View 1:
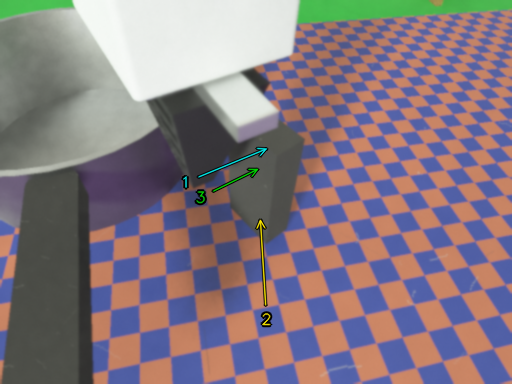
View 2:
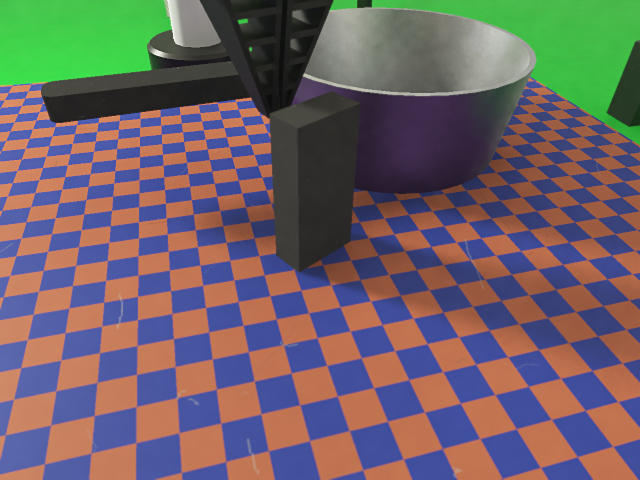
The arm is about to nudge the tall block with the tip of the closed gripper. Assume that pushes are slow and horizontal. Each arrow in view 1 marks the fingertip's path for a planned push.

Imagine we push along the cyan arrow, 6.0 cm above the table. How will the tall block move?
It starts to tip over.
